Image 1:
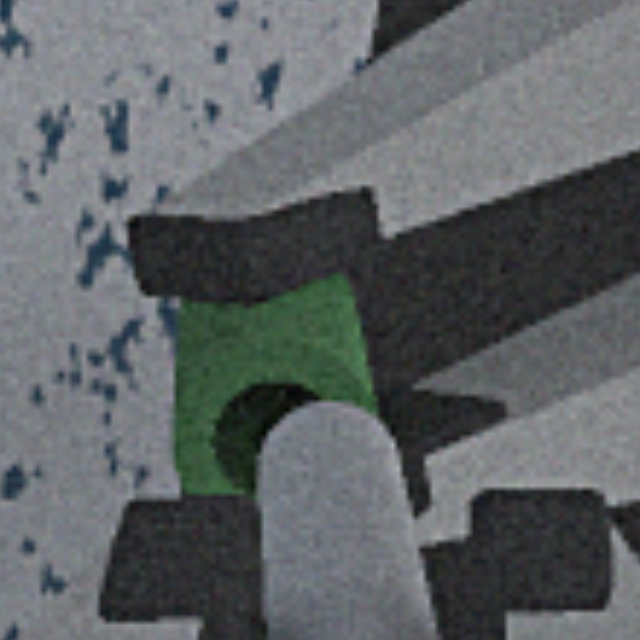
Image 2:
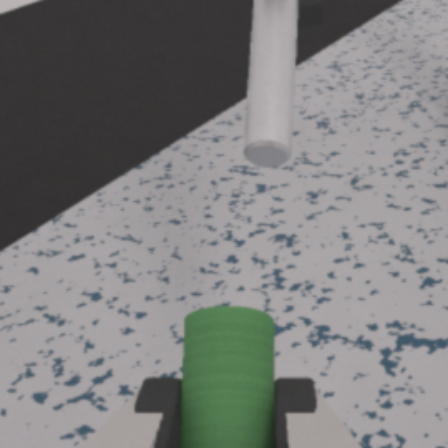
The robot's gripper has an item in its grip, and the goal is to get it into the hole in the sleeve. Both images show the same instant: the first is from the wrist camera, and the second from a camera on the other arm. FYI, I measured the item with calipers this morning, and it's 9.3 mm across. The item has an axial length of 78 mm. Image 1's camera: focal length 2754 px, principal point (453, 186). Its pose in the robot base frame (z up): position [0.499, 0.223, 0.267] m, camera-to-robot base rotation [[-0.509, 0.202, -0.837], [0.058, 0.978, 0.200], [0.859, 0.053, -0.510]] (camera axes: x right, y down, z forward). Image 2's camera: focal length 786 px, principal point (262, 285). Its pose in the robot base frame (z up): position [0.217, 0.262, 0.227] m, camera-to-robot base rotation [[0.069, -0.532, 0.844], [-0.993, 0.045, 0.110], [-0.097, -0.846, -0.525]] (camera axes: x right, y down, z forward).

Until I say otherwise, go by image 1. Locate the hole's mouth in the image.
(276, 440)

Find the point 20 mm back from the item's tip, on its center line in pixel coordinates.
(338, 553)

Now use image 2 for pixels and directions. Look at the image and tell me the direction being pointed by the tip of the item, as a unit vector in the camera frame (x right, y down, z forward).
[-0.05, 0.92, -0.38]

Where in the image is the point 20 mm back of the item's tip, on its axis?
(272, 71)

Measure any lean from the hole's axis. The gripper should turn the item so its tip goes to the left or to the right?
So the tip goes to the right.

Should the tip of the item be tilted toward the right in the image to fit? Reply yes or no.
yes

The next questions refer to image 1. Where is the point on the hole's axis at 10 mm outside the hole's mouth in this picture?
(278, 479)

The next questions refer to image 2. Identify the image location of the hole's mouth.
(229, 321)

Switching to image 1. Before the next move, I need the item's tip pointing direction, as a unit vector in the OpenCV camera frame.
[-0.07, -0.15, 0.99]

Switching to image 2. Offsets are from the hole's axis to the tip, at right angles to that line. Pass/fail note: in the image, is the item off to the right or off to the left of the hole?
Off to the right

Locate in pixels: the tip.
(267, 156)

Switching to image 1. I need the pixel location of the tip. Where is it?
(328, 468)

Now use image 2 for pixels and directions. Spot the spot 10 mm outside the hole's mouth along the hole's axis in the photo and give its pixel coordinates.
(230, 270)

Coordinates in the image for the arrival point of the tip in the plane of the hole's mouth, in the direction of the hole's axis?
(267, 313)

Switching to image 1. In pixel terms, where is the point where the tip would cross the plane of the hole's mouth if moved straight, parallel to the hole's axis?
(312, 345)

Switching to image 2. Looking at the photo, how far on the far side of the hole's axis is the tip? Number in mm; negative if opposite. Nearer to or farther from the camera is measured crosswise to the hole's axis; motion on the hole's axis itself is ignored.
-4.3

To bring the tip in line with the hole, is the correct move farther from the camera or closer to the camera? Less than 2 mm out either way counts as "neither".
farther
